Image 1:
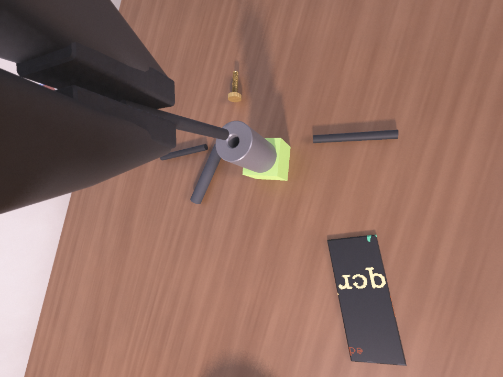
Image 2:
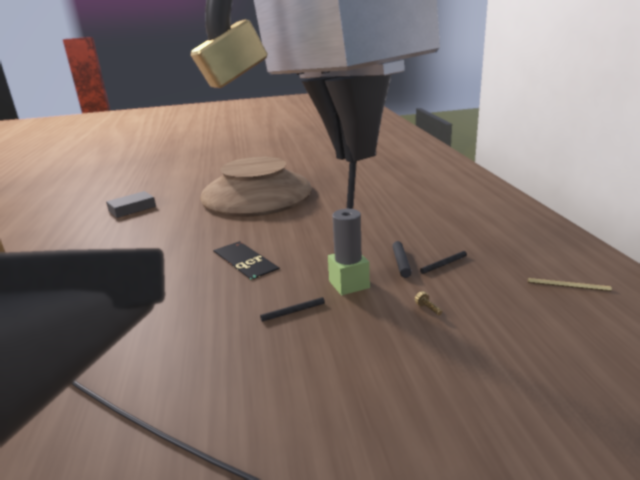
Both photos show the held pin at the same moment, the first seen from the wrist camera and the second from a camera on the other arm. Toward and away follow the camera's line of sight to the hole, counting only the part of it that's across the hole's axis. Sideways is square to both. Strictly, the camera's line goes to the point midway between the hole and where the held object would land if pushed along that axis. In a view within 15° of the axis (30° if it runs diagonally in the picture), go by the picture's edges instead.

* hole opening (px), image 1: [232, 140]
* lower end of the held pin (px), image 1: [224, 134]
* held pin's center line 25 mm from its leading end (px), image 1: [177, 122]
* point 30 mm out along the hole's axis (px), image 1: [188, 116]
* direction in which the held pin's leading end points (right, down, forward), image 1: [0.56, -0.02, 0.83]
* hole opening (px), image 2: [346, 213]
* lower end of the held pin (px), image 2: [349, 208]
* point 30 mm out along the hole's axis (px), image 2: [344, 170]
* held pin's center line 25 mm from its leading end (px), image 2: [352, 169]
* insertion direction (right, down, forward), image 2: [0.06, 0.90, 0.43]
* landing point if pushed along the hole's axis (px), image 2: [350, 214]
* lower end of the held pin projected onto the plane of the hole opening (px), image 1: [229, 137]
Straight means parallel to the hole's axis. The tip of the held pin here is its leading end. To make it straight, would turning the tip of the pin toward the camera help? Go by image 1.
No
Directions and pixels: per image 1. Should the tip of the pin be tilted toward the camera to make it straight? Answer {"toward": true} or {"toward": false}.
{"toward": false}
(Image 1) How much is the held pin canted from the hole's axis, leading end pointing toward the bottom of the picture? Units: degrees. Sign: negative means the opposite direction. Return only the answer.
-10
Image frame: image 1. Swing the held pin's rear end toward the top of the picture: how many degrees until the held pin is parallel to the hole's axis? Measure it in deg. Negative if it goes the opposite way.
+10
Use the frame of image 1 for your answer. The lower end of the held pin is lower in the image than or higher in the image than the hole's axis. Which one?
higher
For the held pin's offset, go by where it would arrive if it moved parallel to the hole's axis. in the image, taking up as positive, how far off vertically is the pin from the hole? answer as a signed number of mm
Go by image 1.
+1 mm
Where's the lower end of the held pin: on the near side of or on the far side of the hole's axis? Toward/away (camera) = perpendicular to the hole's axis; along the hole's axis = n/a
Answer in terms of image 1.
far side
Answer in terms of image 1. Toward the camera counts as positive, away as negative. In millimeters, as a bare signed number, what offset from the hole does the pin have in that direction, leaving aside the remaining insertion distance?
-2
